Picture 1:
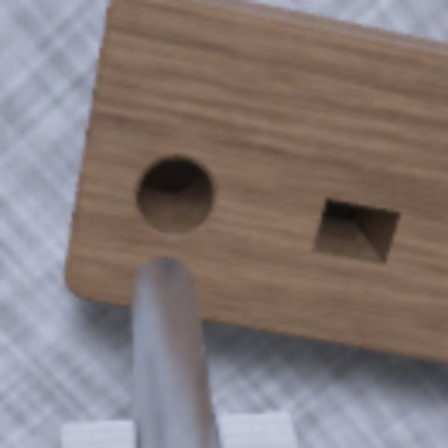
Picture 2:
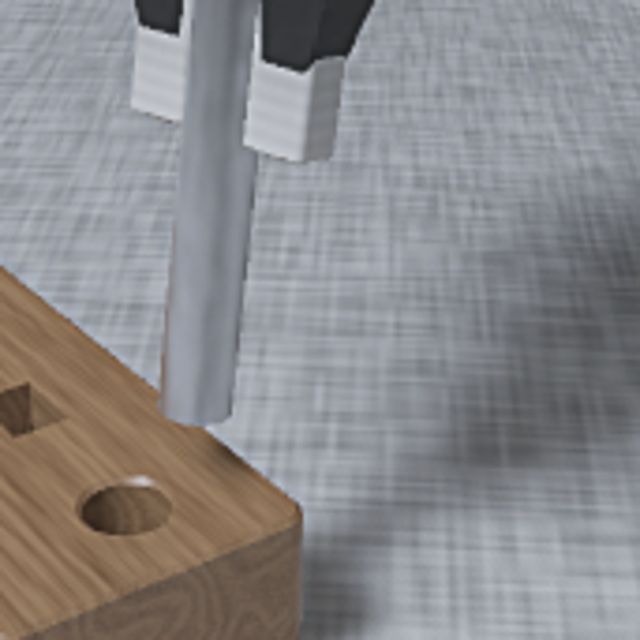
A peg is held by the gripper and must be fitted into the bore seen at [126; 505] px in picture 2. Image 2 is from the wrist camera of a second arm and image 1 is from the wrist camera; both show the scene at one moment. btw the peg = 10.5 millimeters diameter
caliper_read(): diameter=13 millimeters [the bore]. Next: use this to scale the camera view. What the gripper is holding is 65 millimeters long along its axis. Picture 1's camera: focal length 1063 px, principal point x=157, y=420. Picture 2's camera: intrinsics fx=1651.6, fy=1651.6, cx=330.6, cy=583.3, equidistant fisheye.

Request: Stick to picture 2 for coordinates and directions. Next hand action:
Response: Tilt the peg's rear end 6 deg to the left and 6 deg nearer to the camera, pivoting on its leading end. Move the peg 10.1 mm to the left and 5.6 mm nearer to the camera. Then guide it straight in.
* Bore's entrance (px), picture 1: x=175, y=198
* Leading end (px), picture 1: x=162, y=286
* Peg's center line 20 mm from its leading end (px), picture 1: x=168, y=350
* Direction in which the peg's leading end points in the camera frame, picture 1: [-0.04, -0.57, 0.82]
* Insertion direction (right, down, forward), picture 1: [-0.03, -0.45, 0.89]
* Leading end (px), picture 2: x=194, y=409
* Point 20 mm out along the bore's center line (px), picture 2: x=120, y=383
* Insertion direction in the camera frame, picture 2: [-0.03, 0.79, 0.61]
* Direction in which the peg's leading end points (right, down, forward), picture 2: [-0.12, 0.85, 0.52]
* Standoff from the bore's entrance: 12.0 mm
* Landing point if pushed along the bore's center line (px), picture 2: x=196, y=480
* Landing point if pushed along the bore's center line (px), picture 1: x=160, y=263
